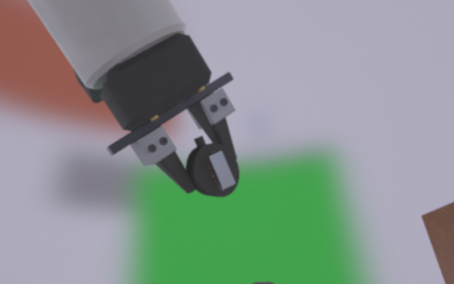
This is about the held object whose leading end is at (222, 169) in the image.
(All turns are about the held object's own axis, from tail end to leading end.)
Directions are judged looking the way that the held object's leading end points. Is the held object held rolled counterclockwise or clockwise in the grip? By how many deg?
Counterclockwise, 9°
